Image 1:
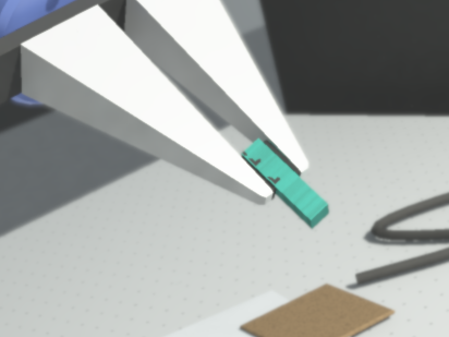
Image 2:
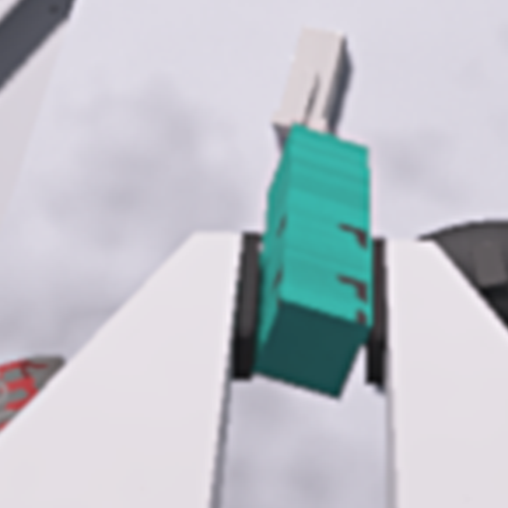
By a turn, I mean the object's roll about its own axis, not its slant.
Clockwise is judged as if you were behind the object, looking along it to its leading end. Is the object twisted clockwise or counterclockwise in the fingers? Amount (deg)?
17 degrees clockwise

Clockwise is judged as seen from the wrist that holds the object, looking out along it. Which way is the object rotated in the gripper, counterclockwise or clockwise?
clockwise

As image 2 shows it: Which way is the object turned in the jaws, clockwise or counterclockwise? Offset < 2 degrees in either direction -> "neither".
clockwise
